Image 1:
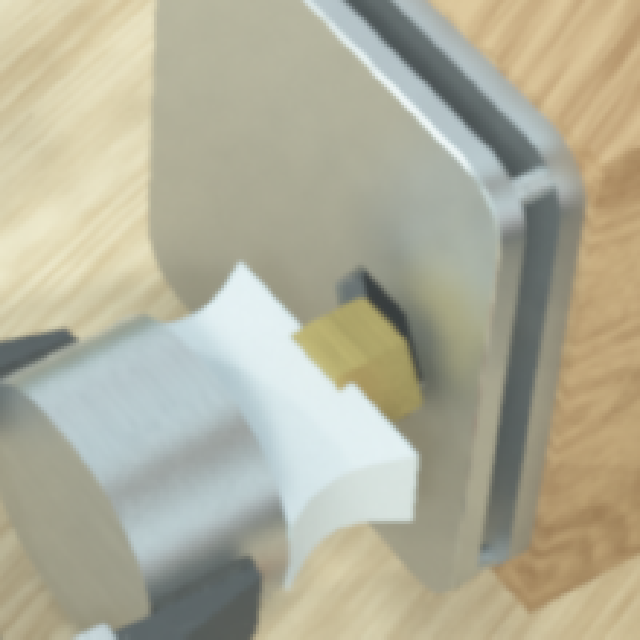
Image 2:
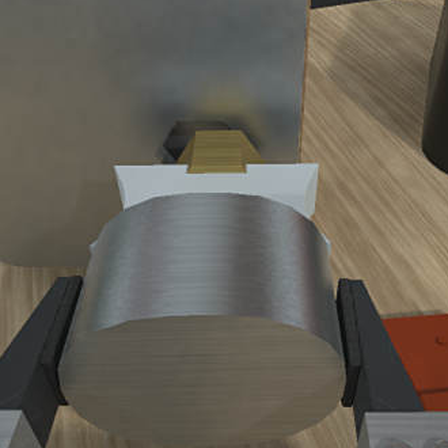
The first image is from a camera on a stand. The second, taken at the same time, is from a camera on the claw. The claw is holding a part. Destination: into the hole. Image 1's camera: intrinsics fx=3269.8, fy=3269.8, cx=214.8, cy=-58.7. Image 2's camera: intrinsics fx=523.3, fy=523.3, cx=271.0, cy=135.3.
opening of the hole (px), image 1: [378, 334]
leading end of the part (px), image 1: [382, 358]
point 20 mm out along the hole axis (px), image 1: [294, 375]
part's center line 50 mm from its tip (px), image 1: [169, 471]
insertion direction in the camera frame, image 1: [0.84, -0.34, 0.43]
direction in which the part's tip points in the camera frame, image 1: [0.82, -0.37, 0.43]
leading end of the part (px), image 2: [220, 159]
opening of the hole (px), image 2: [202, 155]
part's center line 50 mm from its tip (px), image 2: [212, 294]
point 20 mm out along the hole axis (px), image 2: [195, 198]
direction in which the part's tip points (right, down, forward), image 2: [-0.03, -0.62, 0.79]
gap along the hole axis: 0.0036 m
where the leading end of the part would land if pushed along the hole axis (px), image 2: [221, 152]
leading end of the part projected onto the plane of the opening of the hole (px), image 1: [397, 350]

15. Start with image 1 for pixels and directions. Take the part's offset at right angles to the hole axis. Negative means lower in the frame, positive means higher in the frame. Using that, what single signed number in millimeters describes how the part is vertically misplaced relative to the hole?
-4.4 mm

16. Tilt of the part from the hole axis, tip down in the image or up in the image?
up

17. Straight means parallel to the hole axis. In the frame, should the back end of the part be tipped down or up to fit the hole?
up

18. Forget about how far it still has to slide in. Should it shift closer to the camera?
No

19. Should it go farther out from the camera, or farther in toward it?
Farther out from the camera, 4.6 mm.
